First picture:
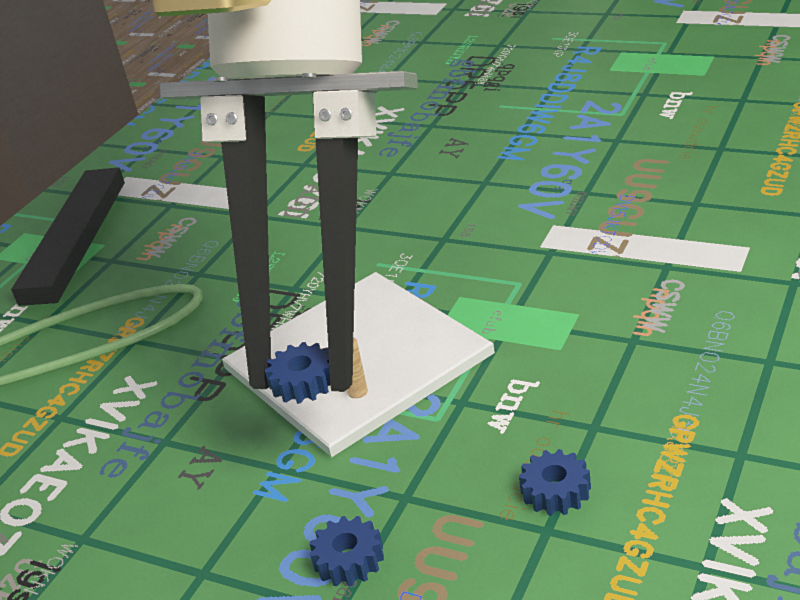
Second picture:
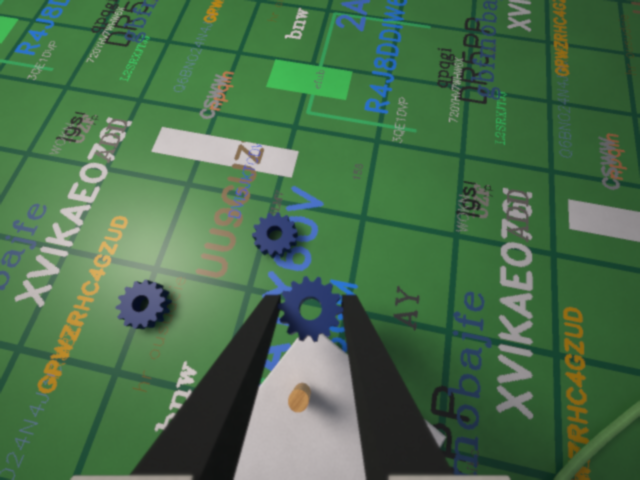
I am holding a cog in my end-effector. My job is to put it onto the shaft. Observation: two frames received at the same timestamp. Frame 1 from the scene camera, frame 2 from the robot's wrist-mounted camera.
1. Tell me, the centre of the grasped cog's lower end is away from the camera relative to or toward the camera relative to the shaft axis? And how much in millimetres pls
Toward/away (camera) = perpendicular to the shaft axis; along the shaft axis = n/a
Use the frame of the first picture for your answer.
32.1 mm toward
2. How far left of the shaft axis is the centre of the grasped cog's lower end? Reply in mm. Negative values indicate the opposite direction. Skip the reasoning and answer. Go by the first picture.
20.7
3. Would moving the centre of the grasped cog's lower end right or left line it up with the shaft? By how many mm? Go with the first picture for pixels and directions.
20.7 mm right
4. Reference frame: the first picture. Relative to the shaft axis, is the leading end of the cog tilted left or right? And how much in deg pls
0°
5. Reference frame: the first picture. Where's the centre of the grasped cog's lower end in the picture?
(303, 380)
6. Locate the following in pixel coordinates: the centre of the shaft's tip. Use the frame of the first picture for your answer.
(346, 343)
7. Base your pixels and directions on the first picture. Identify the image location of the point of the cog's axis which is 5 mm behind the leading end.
(301, 371)
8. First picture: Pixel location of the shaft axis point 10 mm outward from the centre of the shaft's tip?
(342, 324)
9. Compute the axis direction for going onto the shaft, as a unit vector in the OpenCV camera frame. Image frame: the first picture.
[0.15, 0.80, 0.57]
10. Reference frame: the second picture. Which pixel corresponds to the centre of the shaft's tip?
(298, 400)
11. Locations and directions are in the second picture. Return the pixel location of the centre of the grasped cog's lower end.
(311, 310)
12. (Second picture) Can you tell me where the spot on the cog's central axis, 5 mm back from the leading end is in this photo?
(310, 308)
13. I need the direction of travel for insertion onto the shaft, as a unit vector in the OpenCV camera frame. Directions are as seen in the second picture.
[0.01, 0.33, 0.95]
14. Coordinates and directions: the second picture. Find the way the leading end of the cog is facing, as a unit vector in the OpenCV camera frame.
[0.02, 0.33, 0.95]
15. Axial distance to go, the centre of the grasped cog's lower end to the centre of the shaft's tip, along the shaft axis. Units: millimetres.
10.8 mm
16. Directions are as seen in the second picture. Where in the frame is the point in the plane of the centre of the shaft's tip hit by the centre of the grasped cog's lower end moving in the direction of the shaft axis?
(311, 312)
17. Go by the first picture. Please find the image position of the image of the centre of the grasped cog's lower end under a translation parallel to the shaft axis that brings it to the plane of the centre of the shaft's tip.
(308, 401)
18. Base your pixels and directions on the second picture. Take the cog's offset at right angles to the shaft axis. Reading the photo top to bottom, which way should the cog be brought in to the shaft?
Toward the bottom
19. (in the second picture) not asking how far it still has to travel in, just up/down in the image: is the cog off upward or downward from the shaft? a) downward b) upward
b
